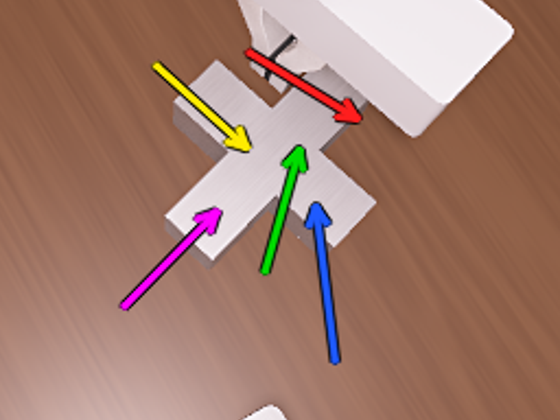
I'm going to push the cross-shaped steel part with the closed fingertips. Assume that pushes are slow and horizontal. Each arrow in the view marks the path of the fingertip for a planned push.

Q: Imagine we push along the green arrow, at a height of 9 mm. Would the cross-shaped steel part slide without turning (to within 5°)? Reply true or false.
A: false
